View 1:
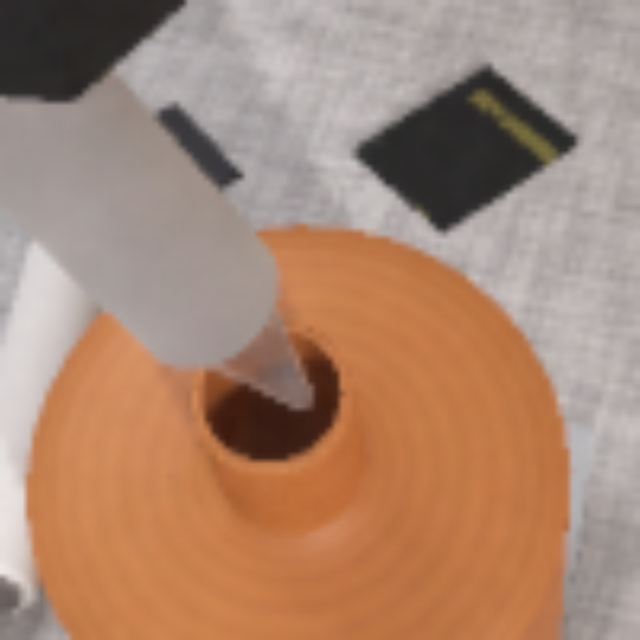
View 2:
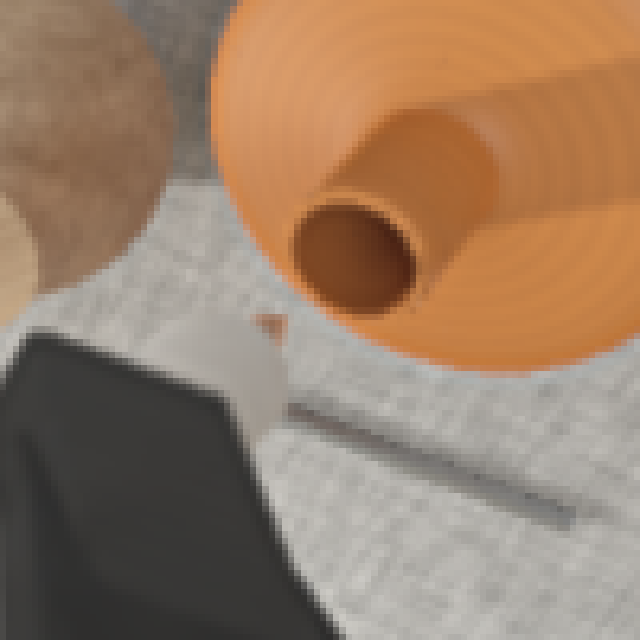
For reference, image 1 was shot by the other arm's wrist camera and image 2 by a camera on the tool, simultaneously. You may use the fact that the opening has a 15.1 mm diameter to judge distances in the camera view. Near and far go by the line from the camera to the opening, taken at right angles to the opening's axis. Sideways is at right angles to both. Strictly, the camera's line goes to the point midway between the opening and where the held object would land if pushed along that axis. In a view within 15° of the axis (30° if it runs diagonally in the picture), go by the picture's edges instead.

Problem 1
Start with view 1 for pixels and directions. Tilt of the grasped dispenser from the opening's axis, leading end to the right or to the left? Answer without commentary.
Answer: Right
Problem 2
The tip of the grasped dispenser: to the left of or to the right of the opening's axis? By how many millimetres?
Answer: Right, 3.1 mm
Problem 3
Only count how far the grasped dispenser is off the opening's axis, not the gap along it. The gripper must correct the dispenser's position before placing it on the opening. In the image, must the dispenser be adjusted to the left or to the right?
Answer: To the left
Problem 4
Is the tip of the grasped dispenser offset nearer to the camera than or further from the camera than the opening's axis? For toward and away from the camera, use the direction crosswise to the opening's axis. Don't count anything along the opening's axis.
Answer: Nearer
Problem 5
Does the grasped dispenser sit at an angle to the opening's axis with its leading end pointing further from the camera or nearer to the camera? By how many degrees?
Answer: Nearer, 11°
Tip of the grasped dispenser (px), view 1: [303, 400]
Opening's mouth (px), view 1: [270, 394]
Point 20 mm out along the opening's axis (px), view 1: [251, 329]
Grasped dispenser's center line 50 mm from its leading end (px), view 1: [79, 163]
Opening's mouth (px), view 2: [353, 259]
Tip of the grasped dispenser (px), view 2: [277, 321]
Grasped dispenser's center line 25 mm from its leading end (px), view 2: [214, 381]
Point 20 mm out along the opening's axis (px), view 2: [281, 343]
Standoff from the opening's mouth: 10.3 mm
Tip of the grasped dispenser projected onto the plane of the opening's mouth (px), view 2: [314, 279]
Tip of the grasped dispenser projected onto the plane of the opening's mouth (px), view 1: [311, 431]
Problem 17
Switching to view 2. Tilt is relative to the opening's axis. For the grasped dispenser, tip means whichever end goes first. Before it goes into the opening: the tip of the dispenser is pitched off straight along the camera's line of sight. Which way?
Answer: Away from the lens
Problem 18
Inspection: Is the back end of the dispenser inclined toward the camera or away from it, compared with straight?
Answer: The back end is inclined 19° toward the camera.
